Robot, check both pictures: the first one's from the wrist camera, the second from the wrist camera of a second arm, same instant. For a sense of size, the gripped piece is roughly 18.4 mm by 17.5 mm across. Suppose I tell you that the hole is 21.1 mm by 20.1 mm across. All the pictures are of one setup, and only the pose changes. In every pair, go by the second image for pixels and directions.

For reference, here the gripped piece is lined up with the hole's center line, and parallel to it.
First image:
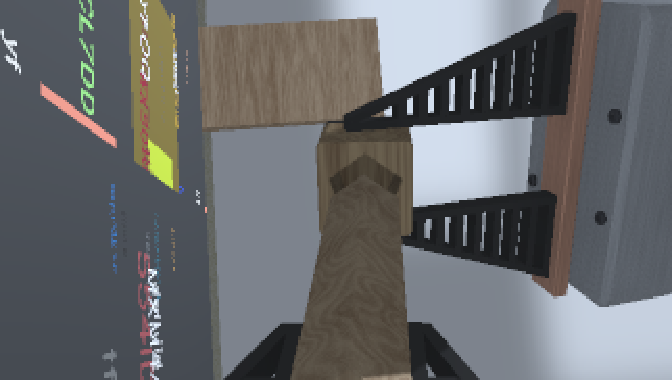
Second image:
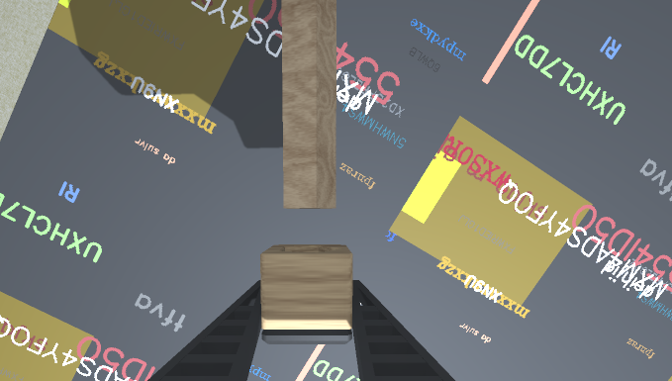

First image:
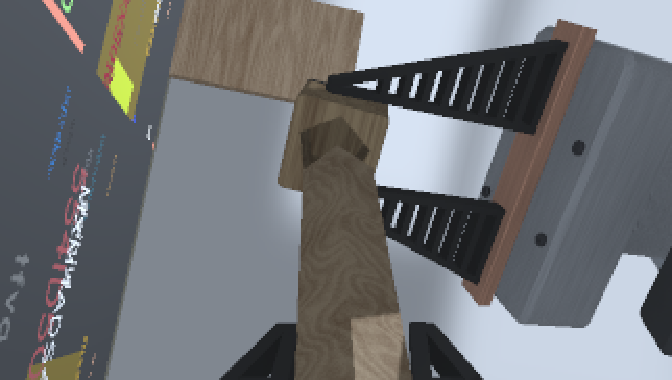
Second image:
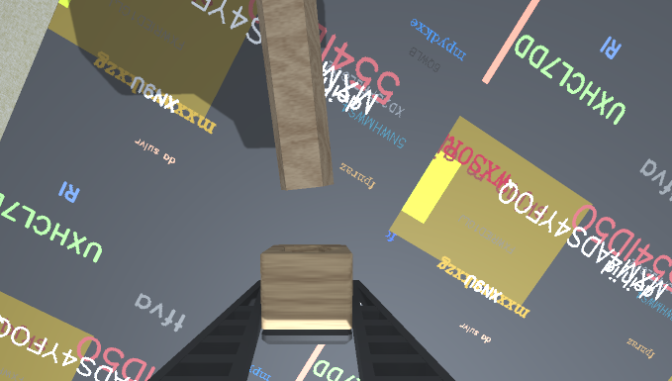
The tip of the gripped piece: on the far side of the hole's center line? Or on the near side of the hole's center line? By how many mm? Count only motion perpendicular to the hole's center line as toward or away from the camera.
near side, 3 mm
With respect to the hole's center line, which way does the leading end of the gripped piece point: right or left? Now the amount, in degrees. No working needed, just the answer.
right, 6.4 degrees
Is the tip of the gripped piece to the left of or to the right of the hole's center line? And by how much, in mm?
0 mm
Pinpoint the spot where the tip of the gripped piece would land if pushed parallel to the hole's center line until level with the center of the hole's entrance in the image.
(306, 249)

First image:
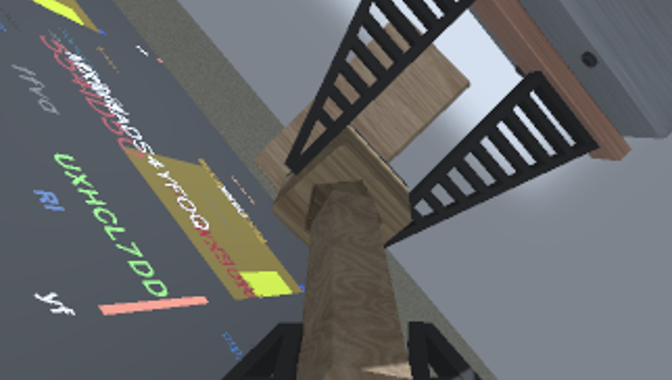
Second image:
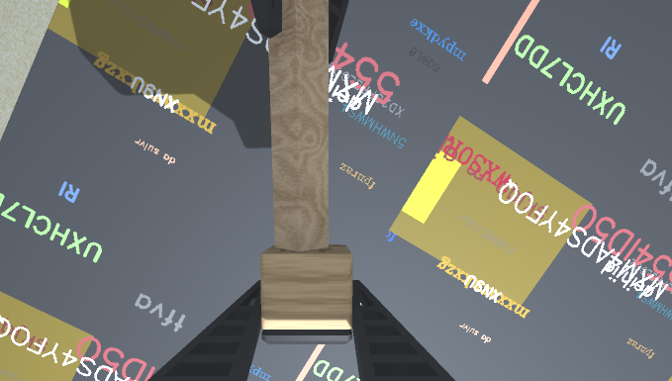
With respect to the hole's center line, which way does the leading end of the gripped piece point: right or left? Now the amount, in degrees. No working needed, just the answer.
right, 0.6 degrees
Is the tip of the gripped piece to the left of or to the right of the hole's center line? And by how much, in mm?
left, 2 mm
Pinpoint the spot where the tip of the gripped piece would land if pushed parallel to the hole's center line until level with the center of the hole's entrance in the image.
(302, 248)

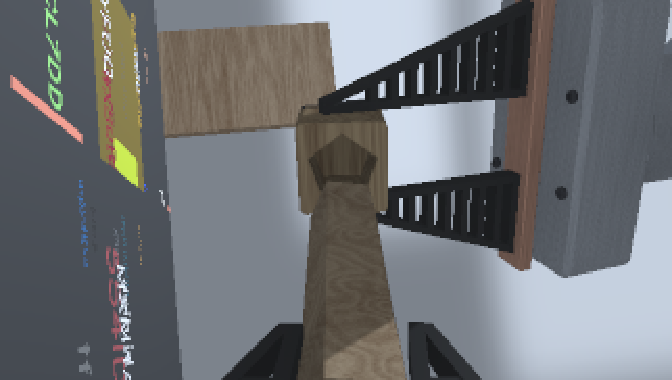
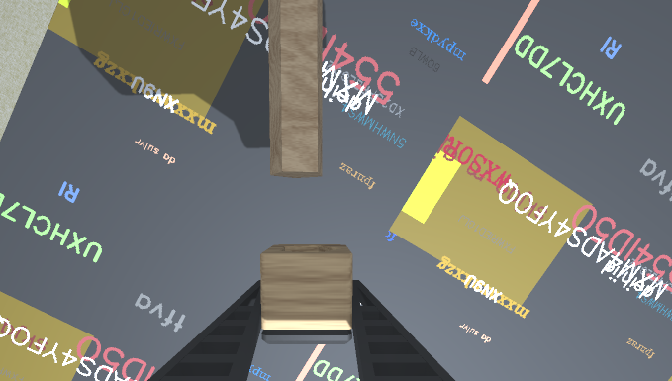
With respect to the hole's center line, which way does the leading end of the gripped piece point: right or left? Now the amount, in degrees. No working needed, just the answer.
0.0 degrees
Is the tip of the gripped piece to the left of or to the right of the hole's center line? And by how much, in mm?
left, 4 mm
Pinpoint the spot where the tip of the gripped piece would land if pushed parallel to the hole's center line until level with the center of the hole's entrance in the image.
(298, 248)
